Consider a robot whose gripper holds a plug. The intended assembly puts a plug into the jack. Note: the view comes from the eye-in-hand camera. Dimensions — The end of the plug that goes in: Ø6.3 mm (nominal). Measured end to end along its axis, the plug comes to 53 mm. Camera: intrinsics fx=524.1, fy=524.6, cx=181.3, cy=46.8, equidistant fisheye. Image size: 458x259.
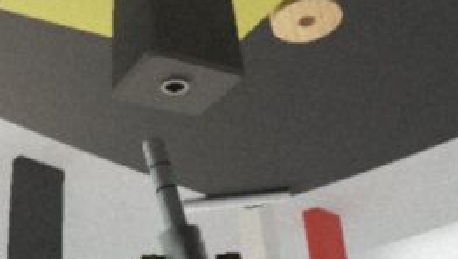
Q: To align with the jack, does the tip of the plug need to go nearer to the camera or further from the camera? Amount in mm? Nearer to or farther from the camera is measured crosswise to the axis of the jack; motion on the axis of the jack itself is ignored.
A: 8 mm further

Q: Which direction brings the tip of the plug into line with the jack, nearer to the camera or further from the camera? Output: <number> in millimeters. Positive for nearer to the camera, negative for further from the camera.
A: -8

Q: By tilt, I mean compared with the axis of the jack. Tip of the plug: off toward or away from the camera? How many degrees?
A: Away, 6°

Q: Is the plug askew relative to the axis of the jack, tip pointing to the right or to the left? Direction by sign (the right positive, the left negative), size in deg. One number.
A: -11

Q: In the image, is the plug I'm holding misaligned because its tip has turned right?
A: No
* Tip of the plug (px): (152, 140)
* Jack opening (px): (174, 87)
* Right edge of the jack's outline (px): (185, 86)
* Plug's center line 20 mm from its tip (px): (169, 200)
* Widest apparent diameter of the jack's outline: 21 px
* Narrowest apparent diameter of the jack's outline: 10 px
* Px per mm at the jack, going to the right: 3.0
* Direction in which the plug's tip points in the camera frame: [-0.25, -0.73, 0.63]
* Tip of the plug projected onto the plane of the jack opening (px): (149, 76)
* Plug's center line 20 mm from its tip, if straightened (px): (155, 205)
